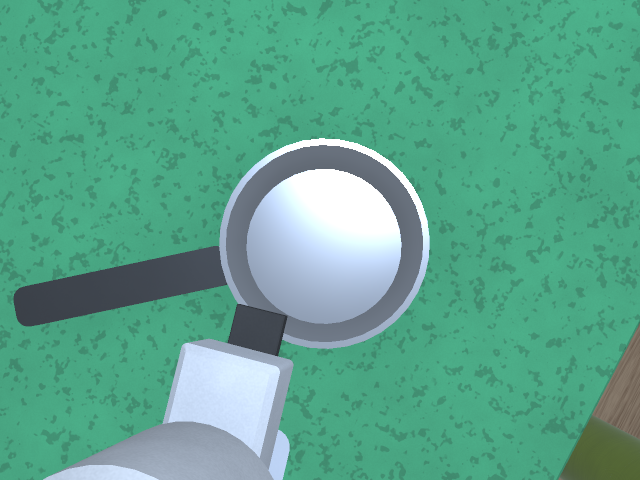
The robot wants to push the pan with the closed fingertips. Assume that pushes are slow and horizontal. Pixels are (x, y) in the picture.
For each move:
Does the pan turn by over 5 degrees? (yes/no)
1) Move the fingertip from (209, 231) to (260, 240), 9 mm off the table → no
